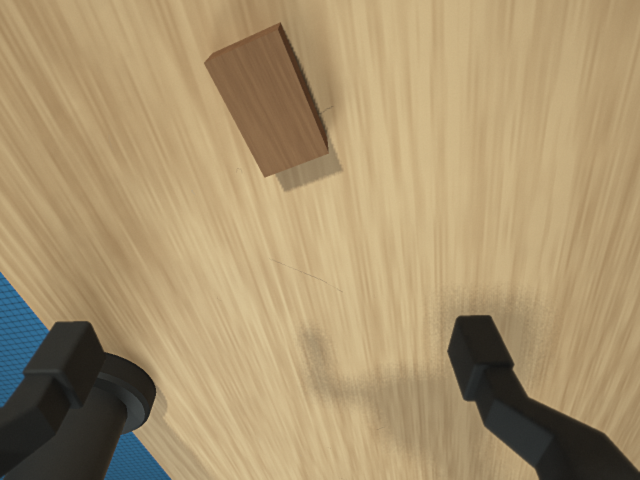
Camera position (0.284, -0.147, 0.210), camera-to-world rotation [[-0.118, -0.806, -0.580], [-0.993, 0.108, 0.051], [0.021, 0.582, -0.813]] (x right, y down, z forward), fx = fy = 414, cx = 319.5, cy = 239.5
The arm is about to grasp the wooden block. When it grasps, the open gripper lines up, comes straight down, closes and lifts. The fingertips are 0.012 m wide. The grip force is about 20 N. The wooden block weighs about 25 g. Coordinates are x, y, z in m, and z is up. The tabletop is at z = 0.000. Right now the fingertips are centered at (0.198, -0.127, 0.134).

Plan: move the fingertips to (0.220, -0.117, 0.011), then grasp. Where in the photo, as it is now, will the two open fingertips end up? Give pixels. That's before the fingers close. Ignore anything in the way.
(166, 114) and (363, 112)

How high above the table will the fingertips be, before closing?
0.011 m

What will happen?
It's held firmly, and lifts cleanly.

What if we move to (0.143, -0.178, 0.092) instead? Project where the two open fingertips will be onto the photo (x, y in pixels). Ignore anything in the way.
(314, 339) and (537, 335)

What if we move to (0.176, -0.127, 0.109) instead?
(156, 327) and (427, 323)

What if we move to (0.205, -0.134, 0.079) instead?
(173, 209) and (430, 206)

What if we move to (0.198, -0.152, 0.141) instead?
(185, 352) and (556, 346)

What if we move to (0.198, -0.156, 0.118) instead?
(218, 288) and (535, 284)

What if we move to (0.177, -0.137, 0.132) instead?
(166, 380) and (480, 374)

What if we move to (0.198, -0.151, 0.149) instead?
(175, 381) and (574, 374)
